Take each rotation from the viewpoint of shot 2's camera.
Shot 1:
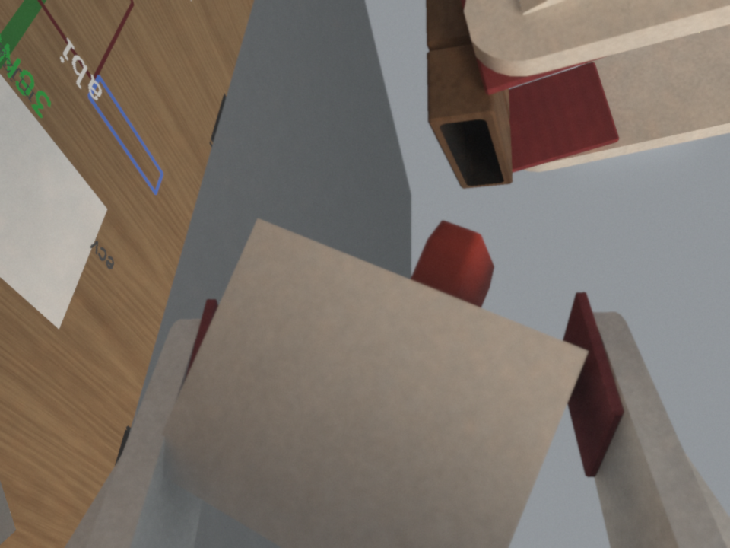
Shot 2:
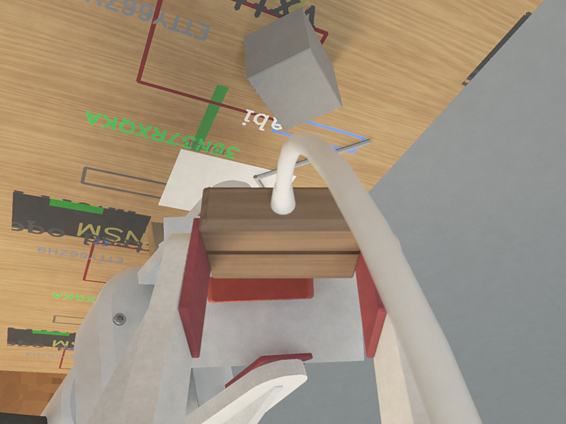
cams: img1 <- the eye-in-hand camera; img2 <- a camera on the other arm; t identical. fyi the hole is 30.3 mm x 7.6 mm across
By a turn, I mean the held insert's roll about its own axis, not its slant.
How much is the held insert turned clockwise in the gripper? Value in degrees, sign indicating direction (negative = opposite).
14
